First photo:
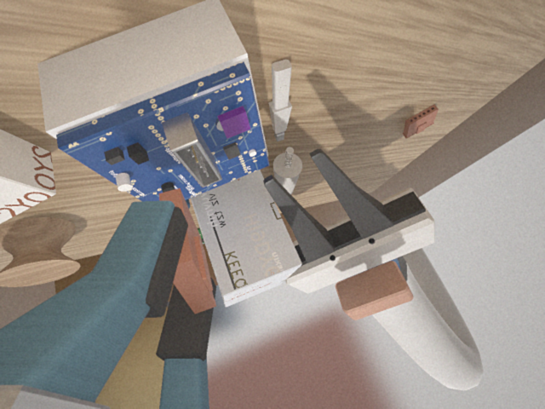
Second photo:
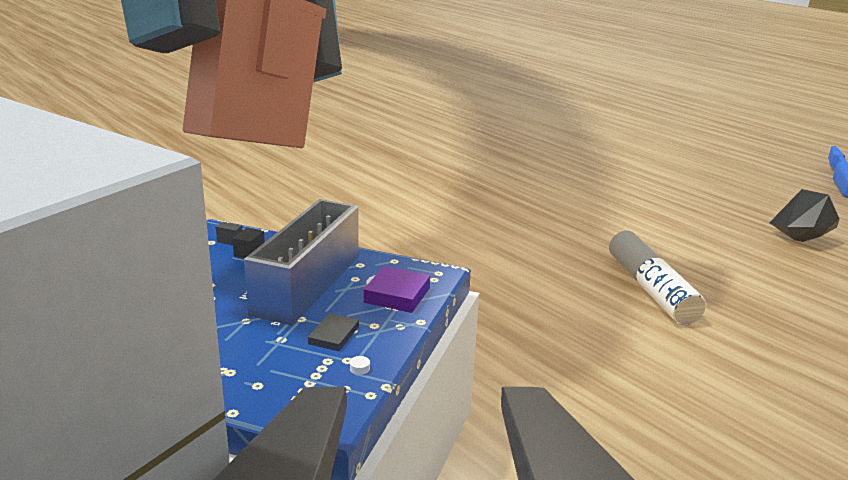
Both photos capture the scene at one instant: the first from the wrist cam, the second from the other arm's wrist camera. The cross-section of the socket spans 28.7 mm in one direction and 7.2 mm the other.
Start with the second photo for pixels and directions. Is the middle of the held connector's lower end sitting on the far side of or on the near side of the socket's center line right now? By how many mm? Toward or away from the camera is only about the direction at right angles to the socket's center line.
Far side, 6.1 mm

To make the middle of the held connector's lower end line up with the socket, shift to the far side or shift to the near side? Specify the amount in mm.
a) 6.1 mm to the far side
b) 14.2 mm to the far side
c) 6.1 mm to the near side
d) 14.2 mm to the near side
c

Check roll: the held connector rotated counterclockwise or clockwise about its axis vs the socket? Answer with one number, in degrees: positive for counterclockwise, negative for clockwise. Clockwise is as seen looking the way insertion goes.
-10.3

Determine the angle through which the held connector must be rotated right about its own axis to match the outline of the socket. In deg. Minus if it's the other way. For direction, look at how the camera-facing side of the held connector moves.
10.3

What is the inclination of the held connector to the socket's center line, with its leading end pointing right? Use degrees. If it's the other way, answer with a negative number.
-10.4

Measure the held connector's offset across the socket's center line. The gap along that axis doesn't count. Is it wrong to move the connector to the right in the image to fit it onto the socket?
No

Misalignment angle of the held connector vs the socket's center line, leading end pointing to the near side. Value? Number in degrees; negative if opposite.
17.8

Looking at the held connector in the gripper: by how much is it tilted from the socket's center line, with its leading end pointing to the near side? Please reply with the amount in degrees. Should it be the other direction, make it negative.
17.8
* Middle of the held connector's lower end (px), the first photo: [182, 218]
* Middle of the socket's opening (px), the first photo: [200, 167]
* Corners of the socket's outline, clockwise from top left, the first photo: [175, 151], [195, 143], [219, 179], [203, 186]
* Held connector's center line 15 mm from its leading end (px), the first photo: [187, 251]
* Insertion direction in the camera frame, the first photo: [-0.38, -0.86, 0.34]
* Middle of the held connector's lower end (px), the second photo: [247, 141]
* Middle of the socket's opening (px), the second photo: [305, 229]
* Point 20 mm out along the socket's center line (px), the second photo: [302, 133]
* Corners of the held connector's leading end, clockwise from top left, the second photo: [182, 132], [278, 144], [304, 148], [209, 137]
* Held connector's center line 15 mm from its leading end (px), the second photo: [257, 64]
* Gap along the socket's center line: 16.8 mm
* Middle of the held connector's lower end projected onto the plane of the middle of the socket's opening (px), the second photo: [252, 219]
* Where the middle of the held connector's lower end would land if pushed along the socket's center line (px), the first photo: [170, 179]
